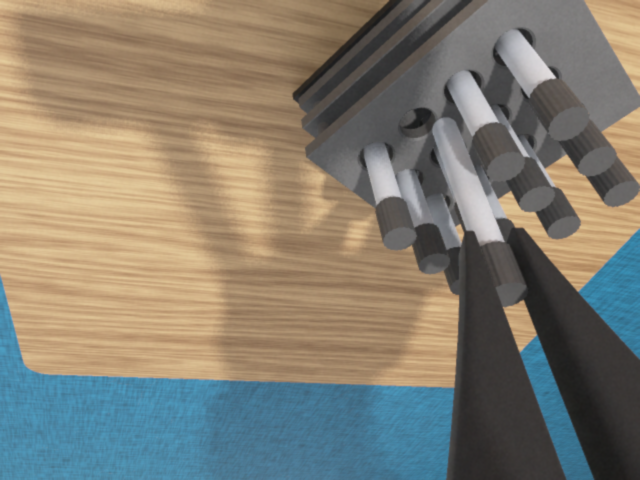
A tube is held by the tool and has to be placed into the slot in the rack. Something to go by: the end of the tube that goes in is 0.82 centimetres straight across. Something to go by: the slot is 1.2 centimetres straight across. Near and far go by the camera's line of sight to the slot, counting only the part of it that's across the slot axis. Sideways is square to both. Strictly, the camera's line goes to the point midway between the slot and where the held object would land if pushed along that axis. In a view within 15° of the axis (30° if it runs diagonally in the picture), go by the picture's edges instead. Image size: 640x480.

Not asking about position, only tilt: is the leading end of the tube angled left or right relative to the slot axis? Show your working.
Leading end at (443, 126)
50 mm back along its center line: (484, 234)
If it were straight, that would be at (492, 234)
The difference has a component of 7.5 px left
At about 3.87 px/mm, that's 7.5 / 3.87 = 1.9 mm
Its tail end leans asin(1.9 / 50) = 2° that way, so its leading end points right
Final answer: Right

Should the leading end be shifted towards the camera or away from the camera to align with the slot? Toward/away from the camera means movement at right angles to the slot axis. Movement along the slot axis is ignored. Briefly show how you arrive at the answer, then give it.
Leading end at (443, 126), slot at (417, 124)
Gap along the axis ≈ 0.3 mm
Pushed straight in, it lands at (443, 126)
Its miss has a component of 12.1 px away from the camera
Scale that way ≈ 2.36 px/mm
Offset = 12.1 / 2.36 = 5.1 mm
Final answer: Towards

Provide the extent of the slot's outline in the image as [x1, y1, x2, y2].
[400, 109, 435, 139]

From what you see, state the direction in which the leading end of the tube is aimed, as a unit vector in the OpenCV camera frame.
[-0.06, -0.73, 0.68]

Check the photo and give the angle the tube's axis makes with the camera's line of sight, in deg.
38 deg

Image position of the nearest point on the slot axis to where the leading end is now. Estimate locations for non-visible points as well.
(418, 125)
